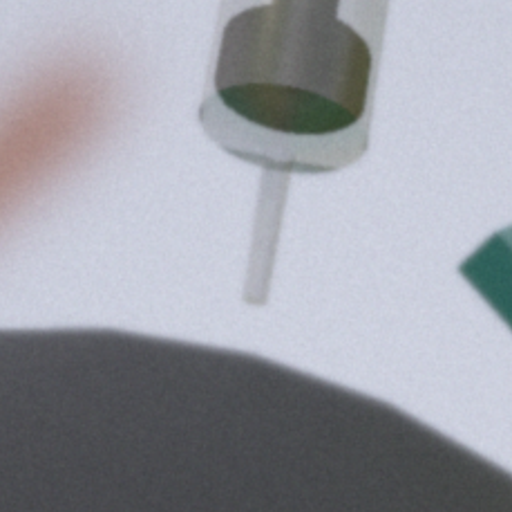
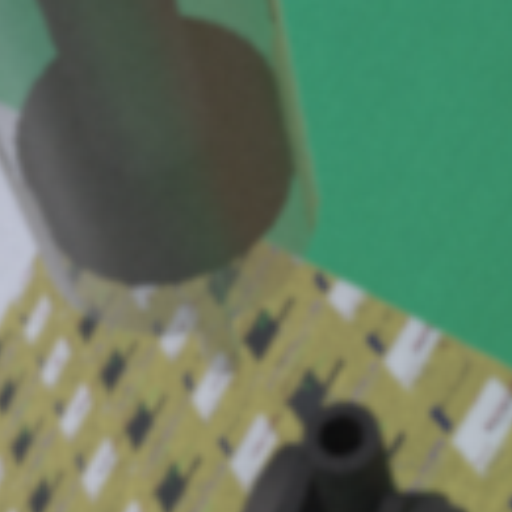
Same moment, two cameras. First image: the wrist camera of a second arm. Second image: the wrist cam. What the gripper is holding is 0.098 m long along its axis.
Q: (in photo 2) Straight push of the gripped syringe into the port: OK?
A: Not yet. Tilt the gripped syringe's back end 2° left, pivoting on its leading end. Move the gripped syringe 7.4 mm right and 2.9 mm closer to the camera. Then guide it straight in.
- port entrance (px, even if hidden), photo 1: (302, 429)
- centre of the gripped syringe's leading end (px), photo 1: (254, 301)
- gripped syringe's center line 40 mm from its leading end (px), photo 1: (304, 6)
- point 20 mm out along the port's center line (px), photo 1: (321, 270)
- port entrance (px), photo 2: (341, 436)
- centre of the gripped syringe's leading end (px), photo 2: (224, 361)
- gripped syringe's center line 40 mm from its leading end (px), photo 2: (128, 65)
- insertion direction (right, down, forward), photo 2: [0.21, 0.40, 0.89]
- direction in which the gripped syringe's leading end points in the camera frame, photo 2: [0.17, 0.40, 0.90]
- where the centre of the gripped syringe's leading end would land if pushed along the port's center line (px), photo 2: (255, 437)
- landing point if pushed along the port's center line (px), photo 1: (239, 417)

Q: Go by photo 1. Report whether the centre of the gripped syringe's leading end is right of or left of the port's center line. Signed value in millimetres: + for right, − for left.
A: -7.6

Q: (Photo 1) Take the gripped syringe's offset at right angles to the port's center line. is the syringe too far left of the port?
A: yes
